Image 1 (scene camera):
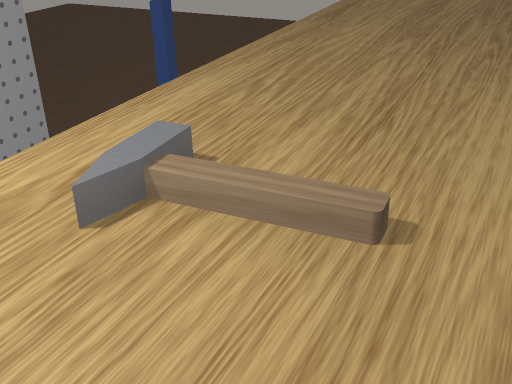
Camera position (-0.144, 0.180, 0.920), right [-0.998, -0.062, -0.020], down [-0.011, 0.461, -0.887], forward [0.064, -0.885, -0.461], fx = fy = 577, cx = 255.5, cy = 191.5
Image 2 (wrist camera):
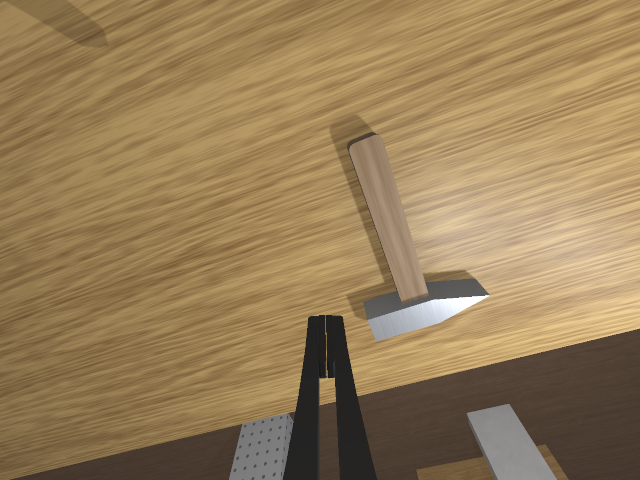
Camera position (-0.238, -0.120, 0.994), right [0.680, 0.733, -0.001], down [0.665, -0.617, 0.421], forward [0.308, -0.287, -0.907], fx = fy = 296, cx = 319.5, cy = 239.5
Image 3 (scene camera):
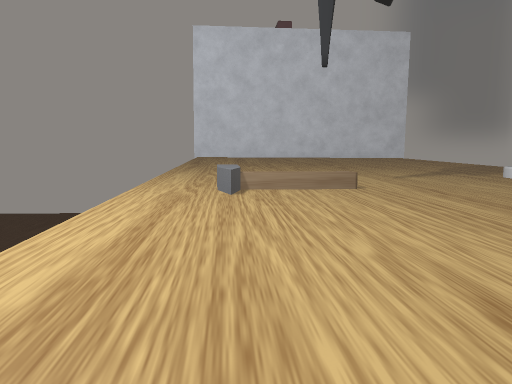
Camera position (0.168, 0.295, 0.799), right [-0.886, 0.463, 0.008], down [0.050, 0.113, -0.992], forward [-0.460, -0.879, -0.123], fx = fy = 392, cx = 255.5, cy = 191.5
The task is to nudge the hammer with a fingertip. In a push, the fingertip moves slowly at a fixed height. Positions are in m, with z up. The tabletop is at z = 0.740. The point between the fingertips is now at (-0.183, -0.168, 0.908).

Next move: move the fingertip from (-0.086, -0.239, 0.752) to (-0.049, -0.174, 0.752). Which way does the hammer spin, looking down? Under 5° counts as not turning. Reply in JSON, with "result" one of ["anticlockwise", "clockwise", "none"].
{"result": "none"}
